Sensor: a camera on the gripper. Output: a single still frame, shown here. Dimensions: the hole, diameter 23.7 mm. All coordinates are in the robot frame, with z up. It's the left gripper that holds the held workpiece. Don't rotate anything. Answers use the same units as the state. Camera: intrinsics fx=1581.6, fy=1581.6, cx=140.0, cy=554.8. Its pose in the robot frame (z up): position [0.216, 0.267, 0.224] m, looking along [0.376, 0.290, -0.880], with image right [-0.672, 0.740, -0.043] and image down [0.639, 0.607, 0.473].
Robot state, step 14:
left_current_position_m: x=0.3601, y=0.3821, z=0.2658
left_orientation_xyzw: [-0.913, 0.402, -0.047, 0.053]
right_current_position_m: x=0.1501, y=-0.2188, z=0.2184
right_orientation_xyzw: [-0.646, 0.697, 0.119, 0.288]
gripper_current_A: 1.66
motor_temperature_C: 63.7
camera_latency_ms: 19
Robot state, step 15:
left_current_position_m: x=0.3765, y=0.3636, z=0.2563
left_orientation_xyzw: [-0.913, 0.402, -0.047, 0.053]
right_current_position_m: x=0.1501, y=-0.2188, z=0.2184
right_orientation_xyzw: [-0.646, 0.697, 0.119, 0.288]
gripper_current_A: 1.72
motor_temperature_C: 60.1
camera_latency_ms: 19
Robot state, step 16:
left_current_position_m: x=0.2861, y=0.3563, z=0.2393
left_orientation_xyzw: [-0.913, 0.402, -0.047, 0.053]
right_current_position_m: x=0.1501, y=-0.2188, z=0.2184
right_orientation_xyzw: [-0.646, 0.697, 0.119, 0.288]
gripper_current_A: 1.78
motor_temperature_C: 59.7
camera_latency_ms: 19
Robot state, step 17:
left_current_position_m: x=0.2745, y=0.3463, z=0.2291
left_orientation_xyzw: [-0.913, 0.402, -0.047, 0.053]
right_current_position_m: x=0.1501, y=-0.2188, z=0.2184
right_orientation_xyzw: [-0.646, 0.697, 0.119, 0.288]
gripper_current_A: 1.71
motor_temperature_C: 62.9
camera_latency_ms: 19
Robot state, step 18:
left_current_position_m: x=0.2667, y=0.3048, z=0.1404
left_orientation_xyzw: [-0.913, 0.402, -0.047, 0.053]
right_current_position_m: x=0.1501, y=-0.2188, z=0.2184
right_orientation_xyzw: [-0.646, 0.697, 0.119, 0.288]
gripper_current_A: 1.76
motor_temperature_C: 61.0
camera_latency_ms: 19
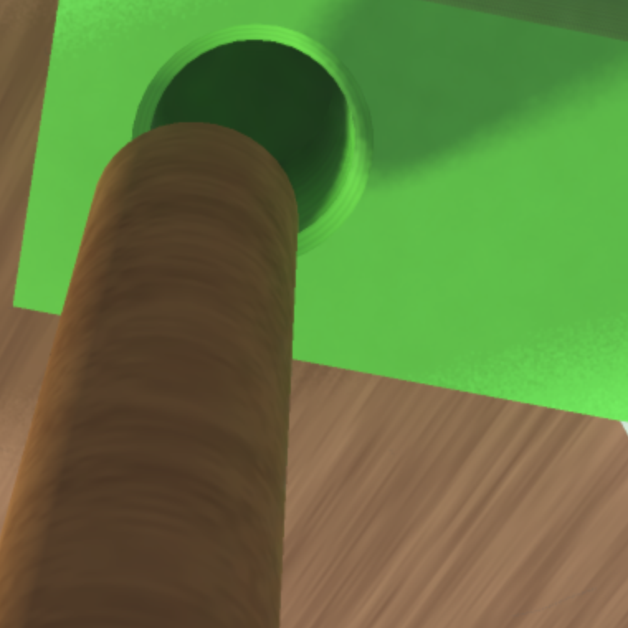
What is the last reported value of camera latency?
19 ms

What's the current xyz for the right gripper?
x=0.1501, y=-0.2188, z=0.2184

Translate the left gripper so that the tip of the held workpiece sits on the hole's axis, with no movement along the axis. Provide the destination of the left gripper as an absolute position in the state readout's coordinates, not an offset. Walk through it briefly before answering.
Now at x=0.2667, y=0.3048, z=0.1404
Move by x=-0.0076, y=0.0016, z=0.0000
x: 0.2667 - 0.0076 = 0.2591
y: 0.3048 + 0.0016 = 0.3064
z: 0.1404 + 0.0000 = 0.1404
Answer: x=0.2591, y=0.3064, z=0.1404

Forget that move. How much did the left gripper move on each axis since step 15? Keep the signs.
x=-0.1098, y=-0.0588, z=-0.1159
